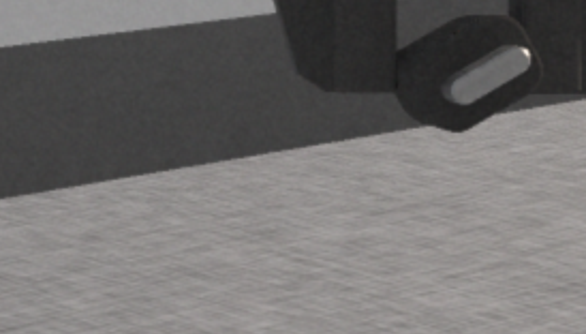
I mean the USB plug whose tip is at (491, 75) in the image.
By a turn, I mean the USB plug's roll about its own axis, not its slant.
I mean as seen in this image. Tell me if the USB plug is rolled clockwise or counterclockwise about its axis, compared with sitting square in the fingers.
Counterclockwise
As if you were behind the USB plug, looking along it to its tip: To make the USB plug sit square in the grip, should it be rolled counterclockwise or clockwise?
Counterclockwise
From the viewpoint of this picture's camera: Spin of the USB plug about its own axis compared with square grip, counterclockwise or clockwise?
Counterclockwise
